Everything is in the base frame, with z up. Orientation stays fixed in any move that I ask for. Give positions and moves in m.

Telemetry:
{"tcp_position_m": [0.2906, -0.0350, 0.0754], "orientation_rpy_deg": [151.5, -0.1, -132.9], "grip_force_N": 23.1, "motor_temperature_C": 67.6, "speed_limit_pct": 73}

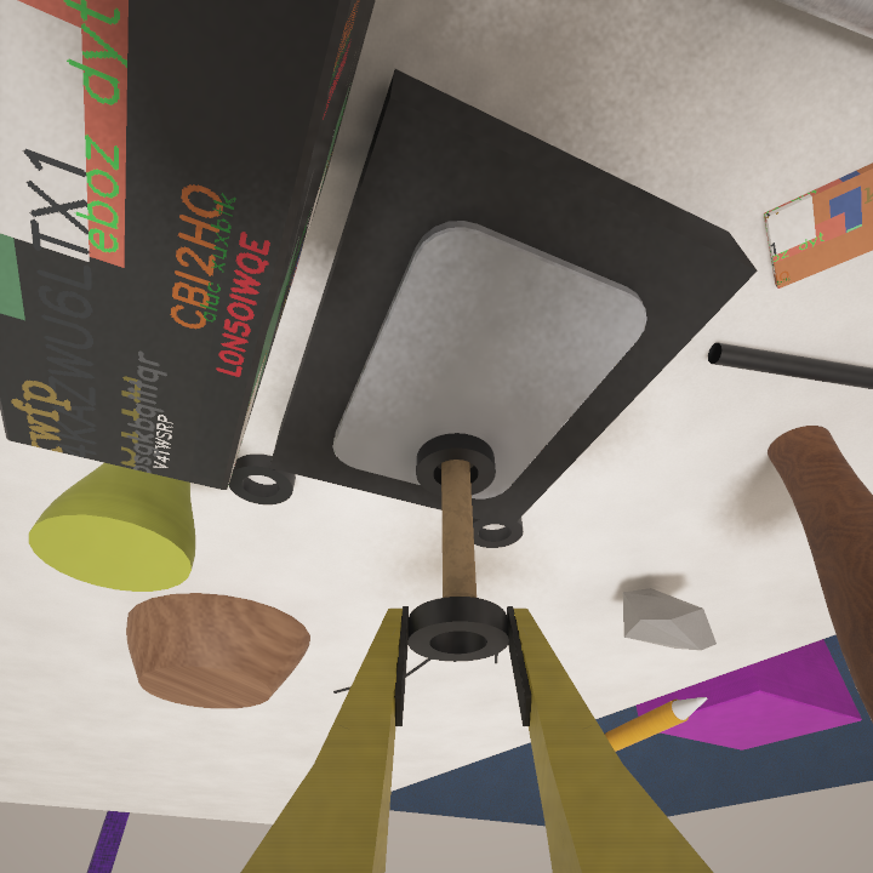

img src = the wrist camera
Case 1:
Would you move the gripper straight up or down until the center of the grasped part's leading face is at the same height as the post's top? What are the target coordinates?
[0.2906, -0.0350, 0.0701]

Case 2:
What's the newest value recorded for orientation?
[151.5, -0.1, -132.9]
